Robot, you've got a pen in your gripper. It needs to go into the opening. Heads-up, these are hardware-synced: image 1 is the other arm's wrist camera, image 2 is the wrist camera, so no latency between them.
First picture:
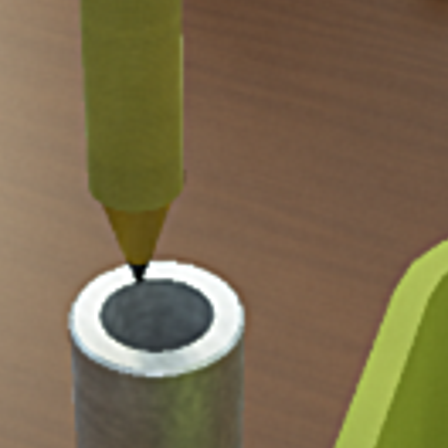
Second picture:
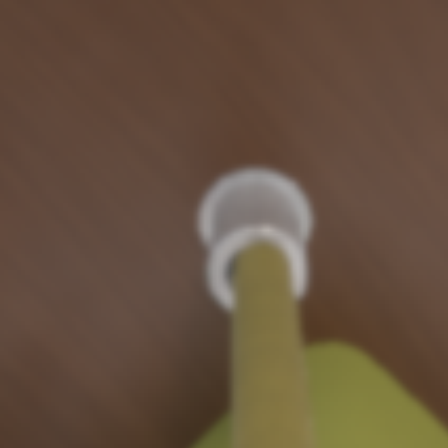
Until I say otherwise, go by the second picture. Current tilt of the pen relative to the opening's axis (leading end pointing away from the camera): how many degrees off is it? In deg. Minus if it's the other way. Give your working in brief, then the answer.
If it were straight, the pen would be seen about 17° from end-on
It's seen about 17° from end-on
Its tail end leans 17 - 17 = 0°
Answer: 0

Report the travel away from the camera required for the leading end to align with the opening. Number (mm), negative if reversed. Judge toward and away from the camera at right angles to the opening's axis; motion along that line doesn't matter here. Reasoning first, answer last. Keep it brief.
The second picture: leading end at (261, 245), opening at (257, 274)
The first picture: leading end at (139, 280), opening at (156, 314)
Let g be the gap along the axis, d the offset away from the second picture's camera, and s the offset to the right in the second picture
s ≈ 0.8 mm
In the second picture it looks -4.4 mm out along the axis: 0.32 g + 0.95 d - 0.01 s = -4.4
In the first picture it looks 3.0 mm out along the axis: 0.77 g - 0.57 d + 0.29 s = 3.0
Solving: g = 0.1 mm, d = -4.7 mm
Answer: +4.7
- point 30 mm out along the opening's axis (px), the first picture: (149, 16)
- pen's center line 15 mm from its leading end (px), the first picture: (134, 140)
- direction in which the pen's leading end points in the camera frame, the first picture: [0.00, 0.78, 0.63]
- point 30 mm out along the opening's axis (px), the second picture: (261, 347)
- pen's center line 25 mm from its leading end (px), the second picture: (264, 300)
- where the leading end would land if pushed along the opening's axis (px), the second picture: (261, 245)
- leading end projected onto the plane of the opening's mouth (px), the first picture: (139, 281)

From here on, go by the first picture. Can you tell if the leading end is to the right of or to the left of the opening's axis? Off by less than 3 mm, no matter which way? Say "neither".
neither

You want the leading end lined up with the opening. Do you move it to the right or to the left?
right
